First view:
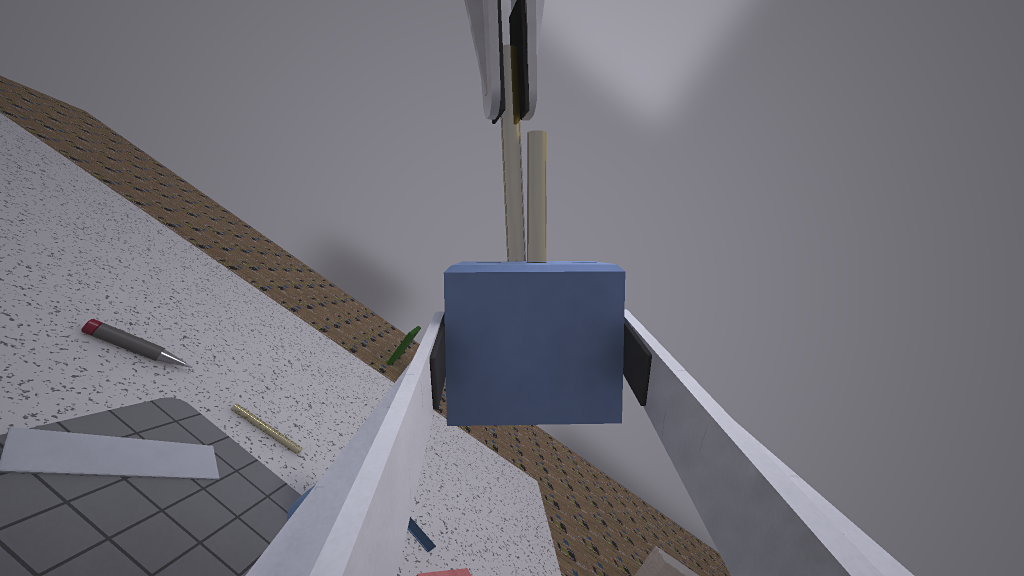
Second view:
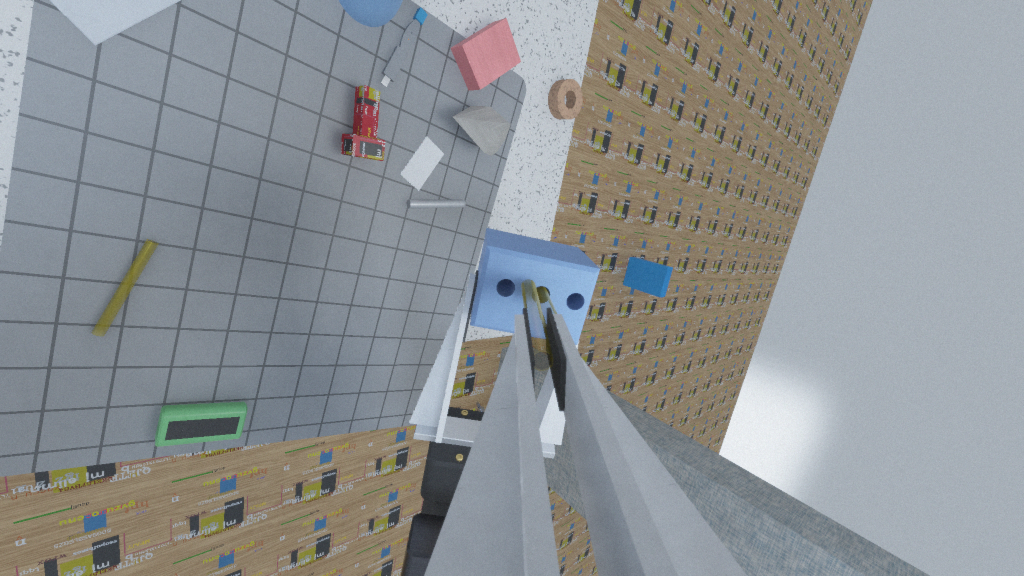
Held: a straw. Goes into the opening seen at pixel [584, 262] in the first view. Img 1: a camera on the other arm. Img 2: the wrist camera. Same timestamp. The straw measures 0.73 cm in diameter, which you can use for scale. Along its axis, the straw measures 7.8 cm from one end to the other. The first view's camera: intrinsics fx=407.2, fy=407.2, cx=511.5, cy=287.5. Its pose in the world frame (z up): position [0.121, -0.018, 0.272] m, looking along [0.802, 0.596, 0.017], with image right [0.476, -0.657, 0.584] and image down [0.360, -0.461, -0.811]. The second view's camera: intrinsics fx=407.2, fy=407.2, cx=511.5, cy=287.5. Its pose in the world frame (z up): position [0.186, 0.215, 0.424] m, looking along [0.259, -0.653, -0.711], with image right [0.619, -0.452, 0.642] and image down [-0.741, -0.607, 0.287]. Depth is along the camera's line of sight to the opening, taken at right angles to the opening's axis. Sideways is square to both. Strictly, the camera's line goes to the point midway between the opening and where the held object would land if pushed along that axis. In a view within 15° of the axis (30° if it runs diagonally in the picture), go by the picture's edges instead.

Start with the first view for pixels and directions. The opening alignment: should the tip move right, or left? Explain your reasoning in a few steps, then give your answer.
Tip at x=516, y=261, opening at x=584, y=262
Gap along the axis ≈ 0.5 mm
Pushed straight in, it lands at x=516, y=262
Its miss has a component of 67.8 px left
Scale that way ≈ 2.62 px/mm
Offset = 67.8 / 2.62 = 25.9 mm
=> Right
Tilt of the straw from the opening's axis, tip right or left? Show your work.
Tip at x=516, y=261
50 mm back along its center line: x=510, y=127
If it were straight, that would be at x=516, y=127
The difference has a component of 5.3 px left
At about 2.66 px/mm, that's 5.3 / 2.66 = 2.0 mm
Its back end leans asin(2.0 / 50) = 2° that way, so its tip points right
=> Right
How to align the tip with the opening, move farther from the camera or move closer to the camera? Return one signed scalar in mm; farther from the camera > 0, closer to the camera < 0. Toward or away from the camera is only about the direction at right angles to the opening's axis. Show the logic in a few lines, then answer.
The first view: tip at x=516, y=261, opening at x=584, y=262
The second view: tip at x=528, y=286, opening at x=575, y=301
Let g be the gap along the axis, d the offset away from the first view's camera, and s the offset to the right in the first view
s ≈ -25.9 mm
In the first view it looks 0.4 mm out along the axis: 1.0 g + 0.03 d = 0.4
In the second view it looks -15.9 mm across the axis (right is positive): 0.78 d + 0.62 s = -15.9
Solving: g = 0.4 mm, d = 0.2 mm
=> -0.2
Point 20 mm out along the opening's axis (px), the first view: x=585, y=208
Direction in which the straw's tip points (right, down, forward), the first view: [0.05, 0.99, 0.11]
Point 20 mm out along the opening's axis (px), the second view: x=584, y=316
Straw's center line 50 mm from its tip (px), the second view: x=535, y=326
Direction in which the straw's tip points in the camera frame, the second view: [-0.02, -0.31, 0.95]
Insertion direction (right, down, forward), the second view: [-0.06, -0.31, 0.95]
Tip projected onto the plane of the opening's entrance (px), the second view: x=528, y=285
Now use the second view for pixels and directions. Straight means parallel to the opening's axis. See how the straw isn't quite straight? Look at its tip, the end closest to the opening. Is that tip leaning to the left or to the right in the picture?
Right
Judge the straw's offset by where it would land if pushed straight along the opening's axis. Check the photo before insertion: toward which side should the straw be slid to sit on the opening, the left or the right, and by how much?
The right, 18.0 mm
